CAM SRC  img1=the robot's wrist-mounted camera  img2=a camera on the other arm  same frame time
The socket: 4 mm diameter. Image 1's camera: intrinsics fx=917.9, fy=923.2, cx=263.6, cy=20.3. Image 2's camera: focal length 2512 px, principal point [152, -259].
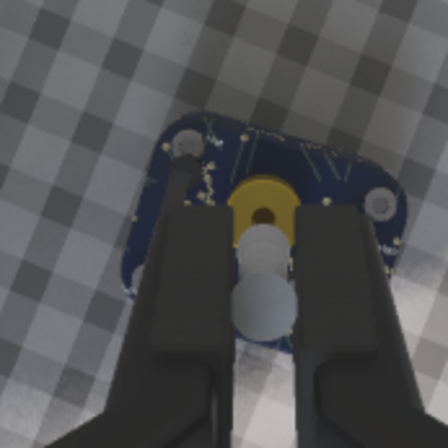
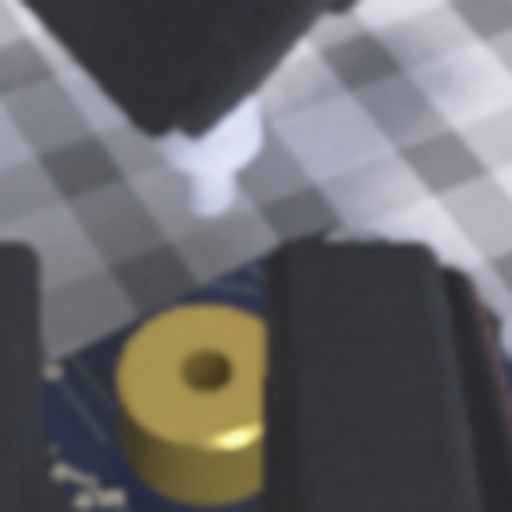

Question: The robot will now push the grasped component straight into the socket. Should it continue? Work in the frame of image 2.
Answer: Yes. It's lined up and straight, so guide it straight in.
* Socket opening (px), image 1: [263, 219]
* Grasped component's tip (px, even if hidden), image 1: [263, 242]
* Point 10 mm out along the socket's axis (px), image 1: [263, 231]
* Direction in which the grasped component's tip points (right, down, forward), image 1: [0.00, 0.04, 1.00]
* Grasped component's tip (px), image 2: [206, 195]
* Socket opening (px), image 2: [206, 370]
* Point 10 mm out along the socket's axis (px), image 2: [206, 279]
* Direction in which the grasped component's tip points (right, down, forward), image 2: [0.01, 0.80, 0.60]
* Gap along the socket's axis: 18.5 mm
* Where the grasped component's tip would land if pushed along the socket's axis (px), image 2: [206, 370]
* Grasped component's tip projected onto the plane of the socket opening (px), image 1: [263, 219]
